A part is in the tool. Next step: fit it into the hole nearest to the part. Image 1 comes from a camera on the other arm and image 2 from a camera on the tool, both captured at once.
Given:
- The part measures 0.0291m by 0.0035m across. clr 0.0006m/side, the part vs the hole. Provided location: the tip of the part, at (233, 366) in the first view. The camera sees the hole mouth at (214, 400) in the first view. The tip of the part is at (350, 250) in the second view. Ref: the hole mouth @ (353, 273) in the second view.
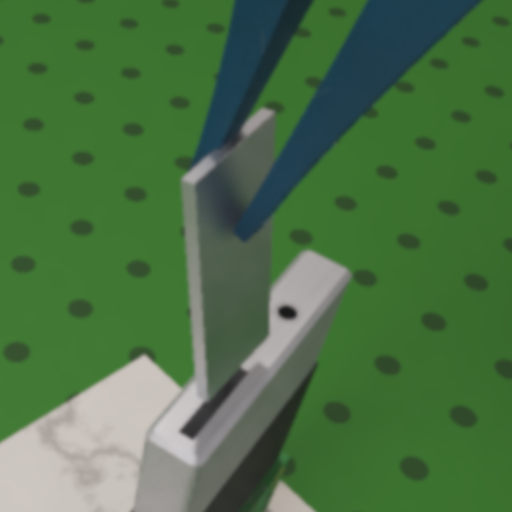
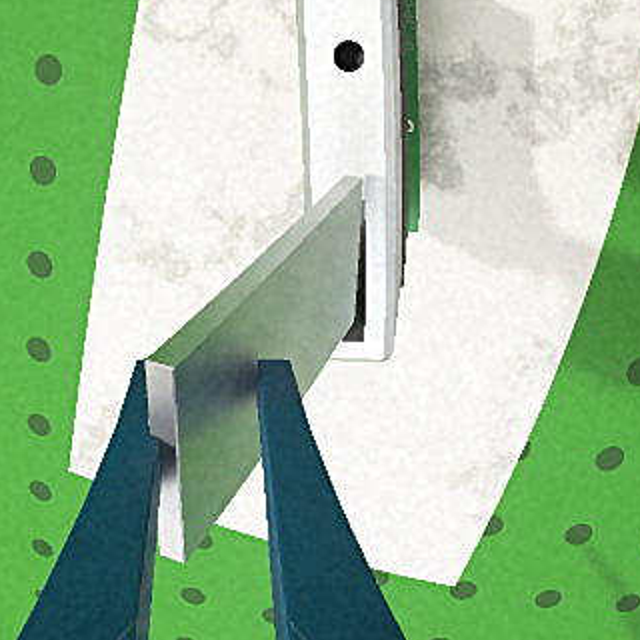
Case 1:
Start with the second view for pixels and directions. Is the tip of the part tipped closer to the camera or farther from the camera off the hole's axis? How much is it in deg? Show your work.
Tip at (350, 250)
50 mm back along its center line: (234, 393)
If it were straight, that would be at (307, 379)
The difference has a component of 39.5 px farther from the camera
At about 6.77 px/mm, that's 39.5 / 6.77 = 5.8 mm
Its back end leans asin(5.8 / 50) = 7° that way, so its tip points closer to the camera
Final answer: 7° closer

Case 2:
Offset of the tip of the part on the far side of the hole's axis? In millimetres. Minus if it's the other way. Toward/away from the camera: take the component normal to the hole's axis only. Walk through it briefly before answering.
The second view: tip at (350, 250), hole at (353, 273)
The first view: tip at (233, 366), hole at (214, 400)
Let g be the gap along the axis, d the offset away from the second view's camera, and s the offset to the right in the second view
s ≈ -1.9 mm
In the second view it looks -3.9 mm out along the axis: 0.36 g + 0.93 d + 0.02 s = -3.9
In the first view it looks 10.4 mm out along the axis: 0.63 g - 0.63 d - 0.45 s = 10.4
Solving: g = 7.9 mm, d = -7.2 mm
Final answer: -7.2

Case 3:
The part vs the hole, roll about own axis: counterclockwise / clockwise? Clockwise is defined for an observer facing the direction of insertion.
Clockwise
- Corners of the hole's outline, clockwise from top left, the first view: (234, 363), (249, 371), (192, 440), (177, 431)
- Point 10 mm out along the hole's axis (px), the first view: (220, 377)
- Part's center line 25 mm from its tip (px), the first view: (232, 297)
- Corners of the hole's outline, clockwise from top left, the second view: (340, 199), (365, 199), (365, 342), (342, 341)
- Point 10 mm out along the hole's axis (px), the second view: (348, 292)
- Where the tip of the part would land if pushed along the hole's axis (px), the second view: (354, 237)
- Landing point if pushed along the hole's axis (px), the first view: (228, 384)

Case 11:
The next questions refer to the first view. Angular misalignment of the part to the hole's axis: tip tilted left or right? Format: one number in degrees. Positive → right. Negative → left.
12
